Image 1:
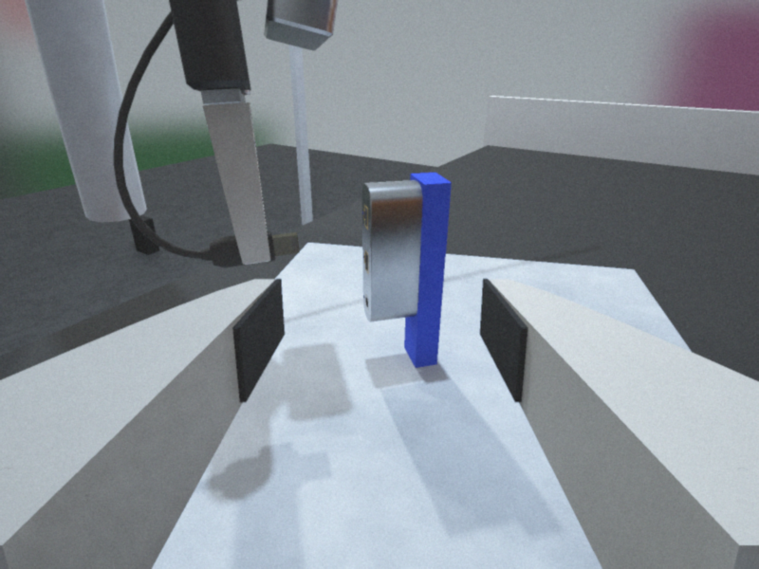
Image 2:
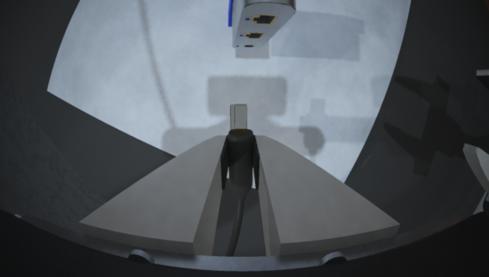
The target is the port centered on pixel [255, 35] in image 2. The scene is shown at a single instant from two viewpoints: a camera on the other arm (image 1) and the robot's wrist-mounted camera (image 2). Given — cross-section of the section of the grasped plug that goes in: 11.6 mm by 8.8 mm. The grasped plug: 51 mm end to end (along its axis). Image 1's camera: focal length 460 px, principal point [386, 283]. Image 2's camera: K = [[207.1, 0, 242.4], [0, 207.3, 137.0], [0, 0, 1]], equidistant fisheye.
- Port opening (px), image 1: [366, 261]
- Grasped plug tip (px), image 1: [298, 242]
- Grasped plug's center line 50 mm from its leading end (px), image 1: [214, 253]
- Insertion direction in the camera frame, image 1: [0.96, -0.11, 0.24]
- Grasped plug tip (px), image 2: [240, 104]
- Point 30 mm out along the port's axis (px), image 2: [255, 84]
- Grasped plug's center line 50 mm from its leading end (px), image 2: [240, 188]
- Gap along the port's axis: 41 mm
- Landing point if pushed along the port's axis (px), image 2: [240, 29]
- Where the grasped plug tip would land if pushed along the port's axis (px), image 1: [363, 237]
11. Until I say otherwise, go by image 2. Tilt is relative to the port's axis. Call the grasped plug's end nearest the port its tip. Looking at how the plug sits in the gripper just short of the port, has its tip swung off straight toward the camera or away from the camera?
Its tip has swung 2.9° toward the camera.
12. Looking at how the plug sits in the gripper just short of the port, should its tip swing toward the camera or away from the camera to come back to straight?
Its tip should swing 2.9° away from the camera.
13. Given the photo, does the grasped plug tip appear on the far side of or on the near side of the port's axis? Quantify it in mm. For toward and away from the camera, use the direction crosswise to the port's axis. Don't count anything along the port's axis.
Near side, 14 mm
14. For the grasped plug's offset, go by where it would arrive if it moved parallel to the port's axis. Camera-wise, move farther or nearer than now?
Farther
